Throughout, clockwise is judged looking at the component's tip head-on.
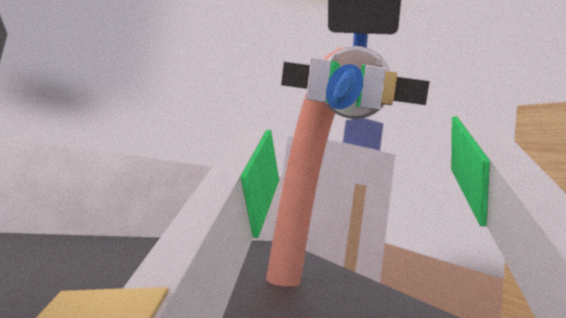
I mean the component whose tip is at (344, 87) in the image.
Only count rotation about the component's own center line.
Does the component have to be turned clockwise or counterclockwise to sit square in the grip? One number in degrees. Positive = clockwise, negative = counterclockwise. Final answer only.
-19
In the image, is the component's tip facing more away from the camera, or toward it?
Toward
